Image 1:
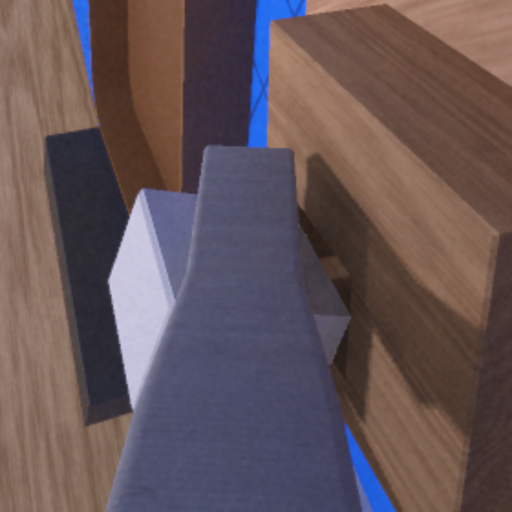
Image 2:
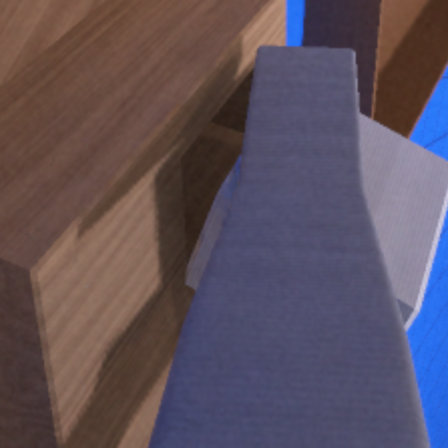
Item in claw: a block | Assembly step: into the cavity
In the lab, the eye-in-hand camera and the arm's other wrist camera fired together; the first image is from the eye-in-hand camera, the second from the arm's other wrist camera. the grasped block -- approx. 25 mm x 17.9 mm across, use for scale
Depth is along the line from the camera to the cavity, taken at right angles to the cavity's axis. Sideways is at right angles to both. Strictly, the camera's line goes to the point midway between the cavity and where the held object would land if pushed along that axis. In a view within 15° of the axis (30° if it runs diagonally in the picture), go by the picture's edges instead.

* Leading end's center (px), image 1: [301, 302]
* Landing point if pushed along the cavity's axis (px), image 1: [321, 296]
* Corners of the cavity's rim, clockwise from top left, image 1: [278, 177], [352, 278], [345, 381], [276, 267]
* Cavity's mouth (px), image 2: [231, 149]
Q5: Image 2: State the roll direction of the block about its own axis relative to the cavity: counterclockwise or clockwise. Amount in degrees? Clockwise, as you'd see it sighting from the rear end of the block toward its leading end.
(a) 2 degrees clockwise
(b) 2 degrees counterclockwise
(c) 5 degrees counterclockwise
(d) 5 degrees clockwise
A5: a
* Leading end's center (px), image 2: [238, 171]
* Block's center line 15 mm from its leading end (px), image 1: [213, 297]
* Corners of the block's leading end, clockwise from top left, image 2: [286, 81], [254, 155], [184, 273], [217, 191]
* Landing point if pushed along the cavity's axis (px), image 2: [216, 163]
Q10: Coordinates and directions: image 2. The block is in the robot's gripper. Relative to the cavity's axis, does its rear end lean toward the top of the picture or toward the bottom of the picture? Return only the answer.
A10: Down
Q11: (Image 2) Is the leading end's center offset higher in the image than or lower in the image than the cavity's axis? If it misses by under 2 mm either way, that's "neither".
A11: Lower
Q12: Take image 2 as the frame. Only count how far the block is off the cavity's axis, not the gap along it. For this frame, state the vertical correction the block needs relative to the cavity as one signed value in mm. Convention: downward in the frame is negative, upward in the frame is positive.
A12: +2.5 mm
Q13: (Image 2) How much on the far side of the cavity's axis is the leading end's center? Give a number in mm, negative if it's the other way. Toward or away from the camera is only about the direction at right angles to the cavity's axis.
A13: -3.9
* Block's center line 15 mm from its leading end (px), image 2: [333, 226]
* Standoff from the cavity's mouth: 3.6 mm
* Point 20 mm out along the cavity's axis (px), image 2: [359, 193]
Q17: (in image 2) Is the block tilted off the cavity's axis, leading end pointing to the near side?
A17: Yes
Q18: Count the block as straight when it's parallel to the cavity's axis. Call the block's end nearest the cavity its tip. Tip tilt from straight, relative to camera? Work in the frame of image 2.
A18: 16° toward the camera.
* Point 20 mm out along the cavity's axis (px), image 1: [192, 303]
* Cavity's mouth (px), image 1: [309, 272]
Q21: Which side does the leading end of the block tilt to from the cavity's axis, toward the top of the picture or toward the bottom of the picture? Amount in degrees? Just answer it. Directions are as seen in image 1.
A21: 15 degrees down
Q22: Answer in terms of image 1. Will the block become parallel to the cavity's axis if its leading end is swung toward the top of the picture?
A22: Yes
